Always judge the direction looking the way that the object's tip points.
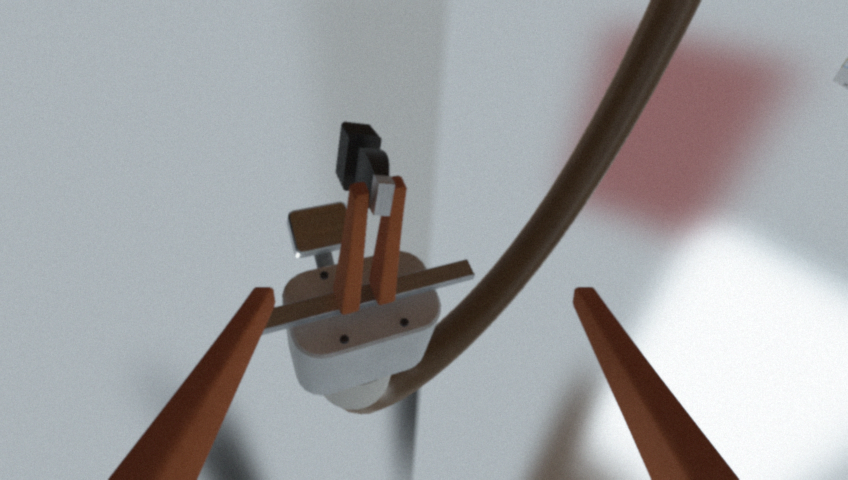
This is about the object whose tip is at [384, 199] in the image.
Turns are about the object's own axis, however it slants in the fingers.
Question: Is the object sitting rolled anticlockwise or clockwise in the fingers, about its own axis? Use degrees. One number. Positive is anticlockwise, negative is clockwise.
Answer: 13
